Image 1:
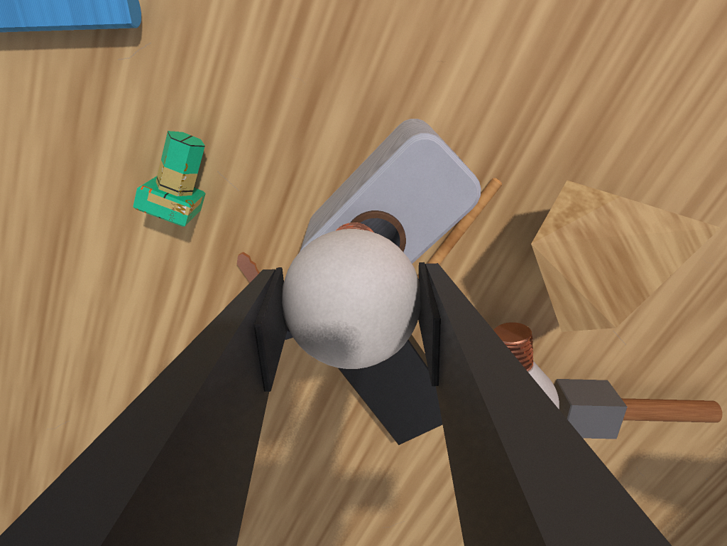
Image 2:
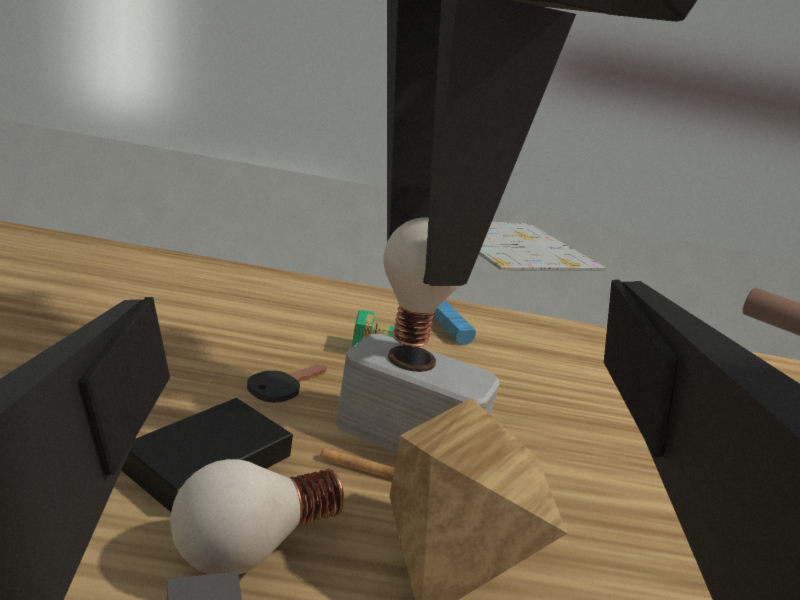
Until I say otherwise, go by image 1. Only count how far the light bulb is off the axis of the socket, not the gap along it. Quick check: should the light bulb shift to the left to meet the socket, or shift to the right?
It should shift to the right.
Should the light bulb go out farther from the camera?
Yes
